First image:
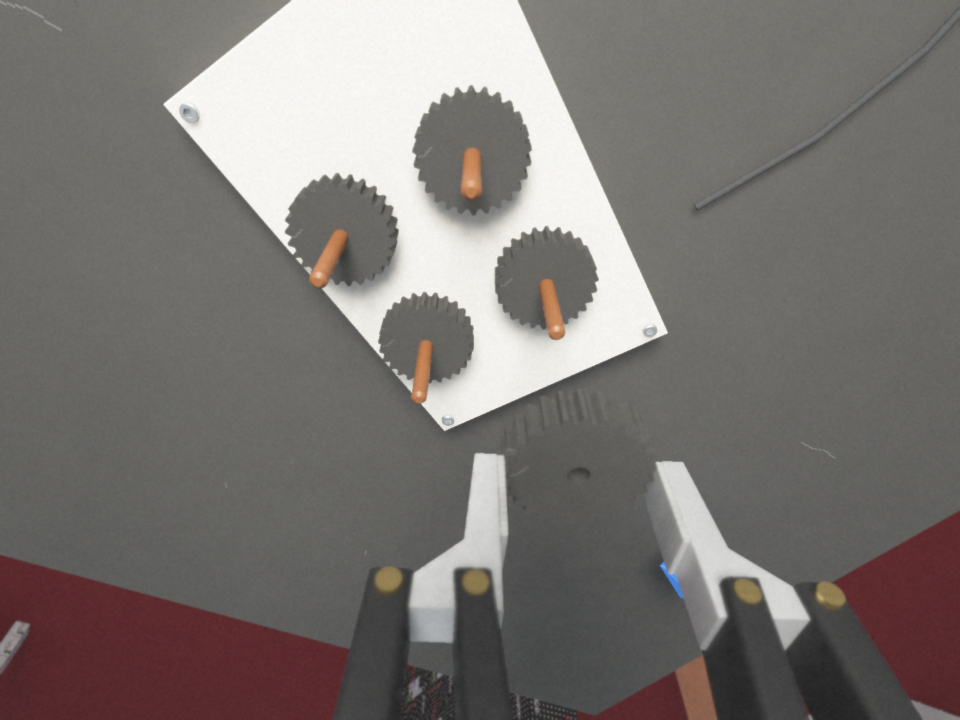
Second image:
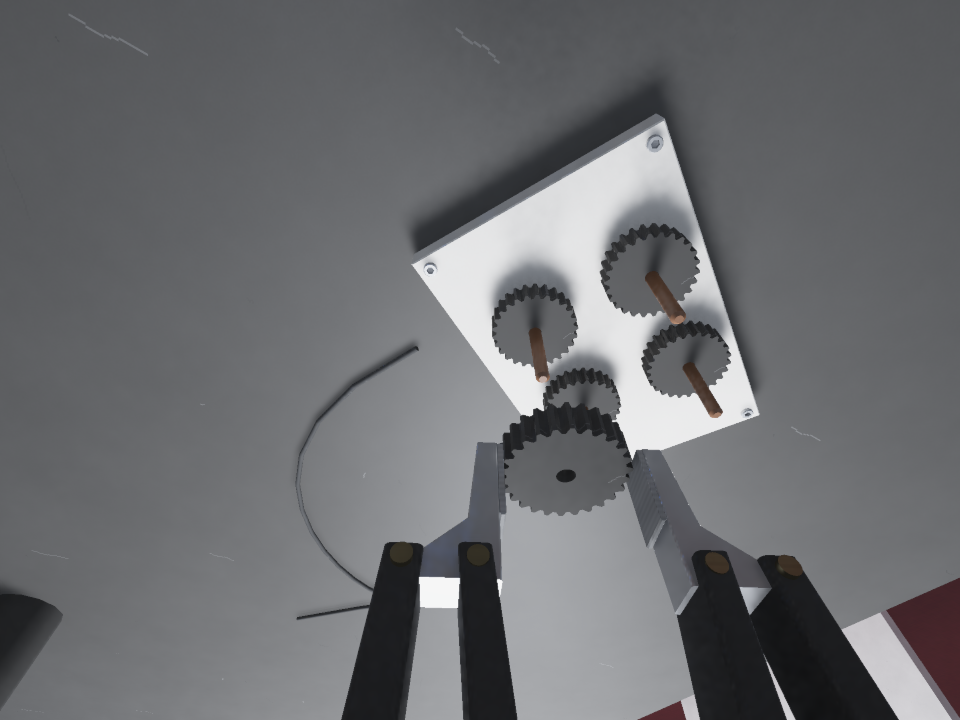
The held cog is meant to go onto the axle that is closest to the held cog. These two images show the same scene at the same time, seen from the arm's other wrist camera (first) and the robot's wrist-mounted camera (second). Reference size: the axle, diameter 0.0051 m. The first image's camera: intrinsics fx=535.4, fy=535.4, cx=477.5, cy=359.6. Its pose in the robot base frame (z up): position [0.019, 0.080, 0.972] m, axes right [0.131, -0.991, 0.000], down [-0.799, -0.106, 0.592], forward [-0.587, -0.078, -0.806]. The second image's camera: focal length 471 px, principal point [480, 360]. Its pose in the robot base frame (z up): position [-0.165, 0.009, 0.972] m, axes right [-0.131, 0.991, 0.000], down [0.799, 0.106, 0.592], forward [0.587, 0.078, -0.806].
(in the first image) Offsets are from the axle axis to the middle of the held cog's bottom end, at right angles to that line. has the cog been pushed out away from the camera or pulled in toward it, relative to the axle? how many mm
pushed out away from the camera, 6 mm

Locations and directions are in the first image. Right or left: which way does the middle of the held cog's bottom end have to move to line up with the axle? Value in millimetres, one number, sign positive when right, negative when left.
2

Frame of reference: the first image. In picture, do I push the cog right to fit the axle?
Yes
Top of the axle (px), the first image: [557, 335]
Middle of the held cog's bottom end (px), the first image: [572, 445]
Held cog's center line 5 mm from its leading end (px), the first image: [575, 460]
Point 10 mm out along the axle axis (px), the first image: [561, 355]
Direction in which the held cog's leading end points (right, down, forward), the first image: [0.00, -0.59, 0.81]
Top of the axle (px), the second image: [543, 379]
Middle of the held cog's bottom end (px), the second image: [561, 448]
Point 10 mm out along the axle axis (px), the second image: [546, 397]
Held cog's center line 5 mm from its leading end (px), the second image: [563, 462]
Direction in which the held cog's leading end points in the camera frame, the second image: [0.00, -0.59, 0.81]
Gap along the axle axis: 39 mm
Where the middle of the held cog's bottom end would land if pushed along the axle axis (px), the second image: [545, 365]
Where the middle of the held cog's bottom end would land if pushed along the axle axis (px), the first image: [554, 351]

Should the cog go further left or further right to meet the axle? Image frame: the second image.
left

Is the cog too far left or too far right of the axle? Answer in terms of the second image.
right

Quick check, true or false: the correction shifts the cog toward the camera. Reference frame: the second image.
False
